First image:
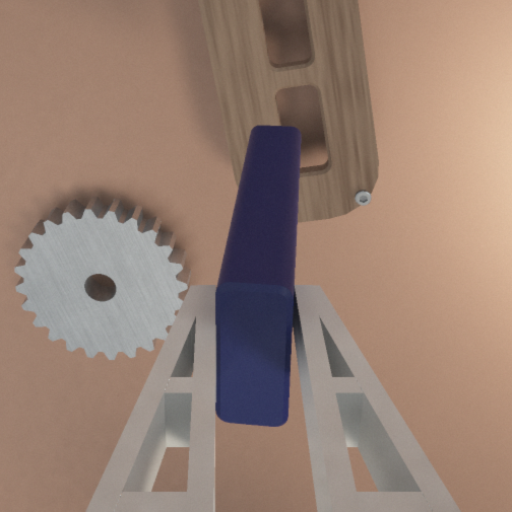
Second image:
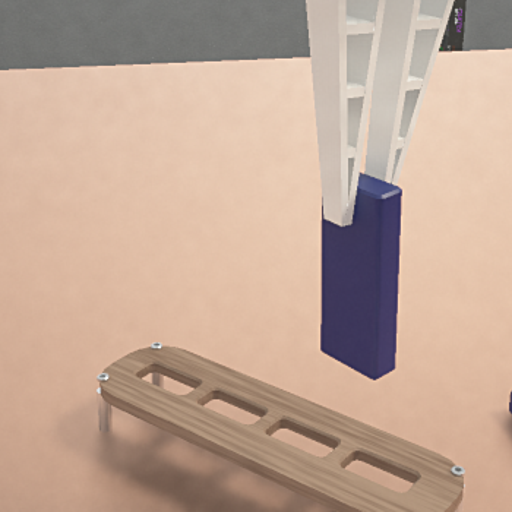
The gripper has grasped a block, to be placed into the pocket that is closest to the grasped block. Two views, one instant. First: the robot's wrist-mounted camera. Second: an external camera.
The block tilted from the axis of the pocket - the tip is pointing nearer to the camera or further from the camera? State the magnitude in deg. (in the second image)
1° further

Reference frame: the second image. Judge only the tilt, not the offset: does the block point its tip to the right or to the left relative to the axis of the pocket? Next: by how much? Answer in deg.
1° right

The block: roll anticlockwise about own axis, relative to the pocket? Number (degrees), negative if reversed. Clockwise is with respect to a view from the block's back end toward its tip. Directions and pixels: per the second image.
-11

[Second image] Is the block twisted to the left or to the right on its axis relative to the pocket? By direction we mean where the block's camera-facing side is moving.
Left

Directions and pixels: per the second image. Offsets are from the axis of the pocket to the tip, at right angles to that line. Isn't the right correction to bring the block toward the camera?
No

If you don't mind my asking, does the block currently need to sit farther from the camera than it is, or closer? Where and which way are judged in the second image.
farther
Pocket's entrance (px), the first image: (302, 131)
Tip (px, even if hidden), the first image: (274, 177)
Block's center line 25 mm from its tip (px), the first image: (267, 234)
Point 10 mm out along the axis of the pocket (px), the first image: (302, 145)
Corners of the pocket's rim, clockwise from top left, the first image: (273, 90), (316, 84), (329, 170), (288, 176)
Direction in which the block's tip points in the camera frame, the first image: [0.12, -0.36, 0.93]
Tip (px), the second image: (357, 360)
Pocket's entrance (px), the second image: (378, 469)
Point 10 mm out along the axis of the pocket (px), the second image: (380, 443)
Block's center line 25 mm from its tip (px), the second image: (358, 289)
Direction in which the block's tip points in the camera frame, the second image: [-0.01, 0.93, 0.36]
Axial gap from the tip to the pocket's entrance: 40.6 mm
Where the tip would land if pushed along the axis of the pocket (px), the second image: (353, 470)
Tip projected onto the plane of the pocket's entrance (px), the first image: (278, 112)

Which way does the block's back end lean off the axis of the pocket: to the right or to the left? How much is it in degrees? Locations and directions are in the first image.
1° left

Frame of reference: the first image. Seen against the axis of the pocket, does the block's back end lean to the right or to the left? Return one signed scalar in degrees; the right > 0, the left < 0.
-1

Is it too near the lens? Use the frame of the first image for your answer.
Yes

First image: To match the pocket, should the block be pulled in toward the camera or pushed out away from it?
Pushed out
